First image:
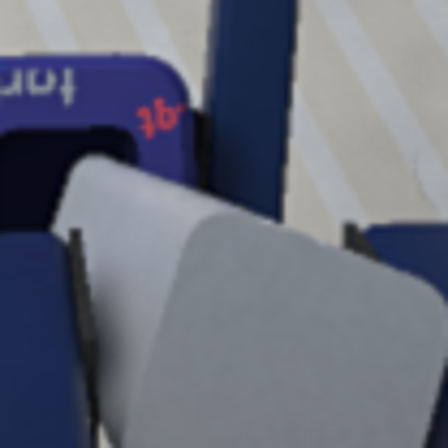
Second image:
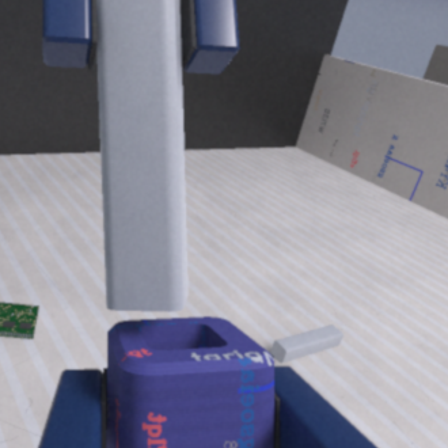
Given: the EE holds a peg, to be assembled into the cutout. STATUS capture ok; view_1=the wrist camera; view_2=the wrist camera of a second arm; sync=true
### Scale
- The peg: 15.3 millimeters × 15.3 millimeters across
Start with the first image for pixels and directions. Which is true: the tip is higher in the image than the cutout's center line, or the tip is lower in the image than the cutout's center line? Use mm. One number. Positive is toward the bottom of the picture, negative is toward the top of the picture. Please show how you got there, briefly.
Tip at (126, 250), cutout at (66, 203)
Gap along the axis ≈ 6.4 mm
Pushed straight in, it lands at (122, 242)
Its miss has a component of 38.8 px toward the bottom of the picture
Scale that way ≈ 10.02 px/mm
Offset = 38.8 / 10.02 = 3.9 mm
Answer: 3.9

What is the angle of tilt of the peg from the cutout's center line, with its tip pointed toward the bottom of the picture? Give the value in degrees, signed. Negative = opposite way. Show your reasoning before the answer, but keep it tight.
Tip at (126, 250)
50 mm back along its center line: (211, 323)
If it were straight, that would be at (181, 344)
The difference has a component of 20.7 px toward the top of the picture
At about 15.53 px/mm, that's 20.7 / 15.53 = 1.3 mm
Its tail end leans asin(1.3 / 50) = 1° that way, so its tip points toward the bottom of the picture
Answer: 1

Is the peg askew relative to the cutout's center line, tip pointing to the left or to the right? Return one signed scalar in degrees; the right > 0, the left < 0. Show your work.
Tip at (126, 250)
50 mm back along its center line: (211, 323)
If it were straight, that would be at (181, 344)
The difference has a component of 31.3 px to the right
At about 14.57 px/mm, that's 31.3 / 14.57 = 2.1 mm
Its tail end leans asin(2.1 / 50) = 2° that way, so its tip points to the left
Answer: -2

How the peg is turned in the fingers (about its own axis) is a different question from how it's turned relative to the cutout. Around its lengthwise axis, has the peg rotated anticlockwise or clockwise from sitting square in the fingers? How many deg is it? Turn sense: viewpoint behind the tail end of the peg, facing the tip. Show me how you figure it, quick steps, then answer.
Across its tip, its midline runs from (101, 327) to (151, 174)
Square in the fingers, that would run from (129, 331) to (124, 170)
So it's rolled about 21° clockwise
Answer: clockwise, 21°

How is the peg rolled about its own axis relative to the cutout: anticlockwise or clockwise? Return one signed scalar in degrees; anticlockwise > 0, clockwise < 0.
-21

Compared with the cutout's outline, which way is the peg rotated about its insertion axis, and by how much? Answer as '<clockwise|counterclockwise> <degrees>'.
clockwise 21
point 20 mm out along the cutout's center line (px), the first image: (74, 225)
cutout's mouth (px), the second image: (180, 335)
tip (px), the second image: (148, 300)
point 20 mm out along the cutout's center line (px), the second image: (181, 235)
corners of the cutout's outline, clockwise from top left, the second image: (135, 326), (206, 323), (232, 346), (150, 351)
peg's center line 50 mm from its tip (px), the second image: (140, 54)
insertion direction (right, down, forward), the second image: [-0.01, 1.00, 0.01]
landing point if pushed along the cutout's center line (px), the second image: (148, 331)
